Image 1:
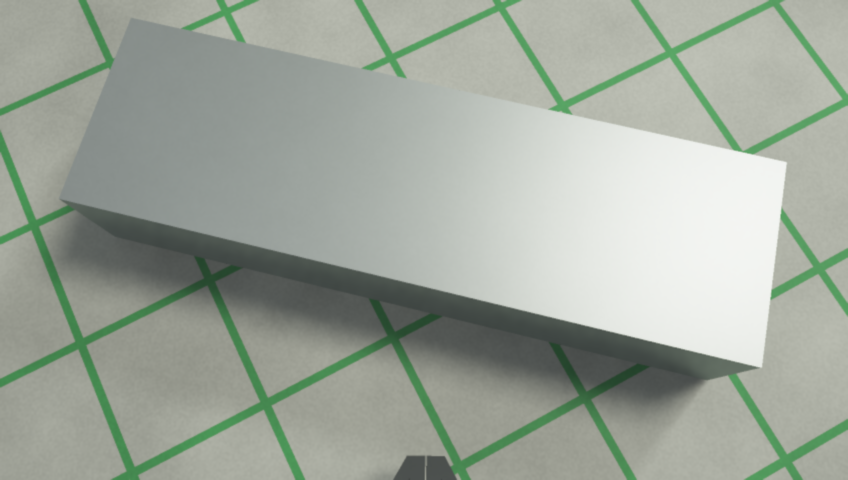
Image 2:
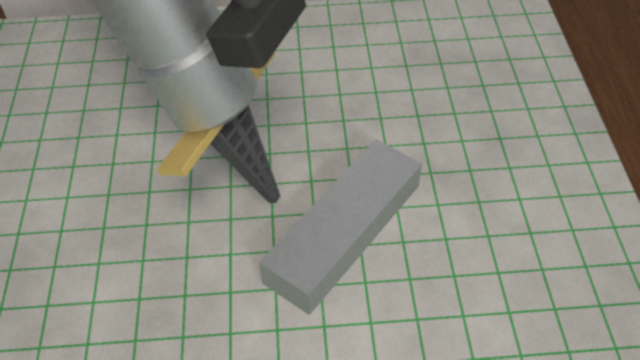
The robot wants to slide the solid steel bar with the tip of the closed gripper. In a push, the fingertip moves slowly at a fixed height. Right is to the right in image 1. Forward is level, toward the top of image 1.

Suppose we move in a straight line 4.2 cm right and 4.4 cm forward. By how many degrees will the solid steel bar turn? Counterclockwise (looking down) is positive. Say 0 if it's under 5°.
16

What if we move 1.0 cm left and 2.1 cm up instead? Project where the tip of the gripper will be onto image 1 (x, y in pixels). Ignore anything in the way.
(367, 477)

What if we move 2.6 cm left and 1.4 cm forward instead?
(299, 401)
